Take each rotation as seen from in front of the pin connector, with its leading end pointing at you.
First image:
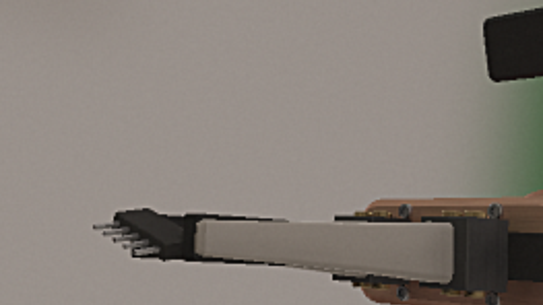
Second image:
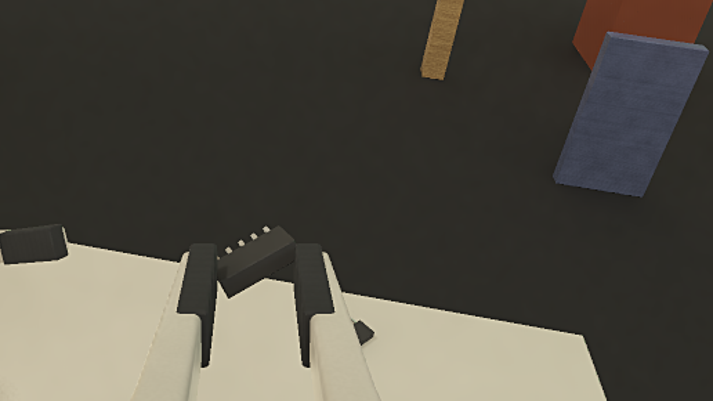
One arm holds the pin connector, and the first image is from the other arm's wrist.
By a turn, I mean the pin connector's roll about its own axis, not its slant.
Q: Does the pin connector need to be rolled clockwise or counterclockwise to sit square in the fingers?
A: counterclockwise
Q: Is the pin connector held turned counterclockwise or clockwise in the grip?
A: clockwise
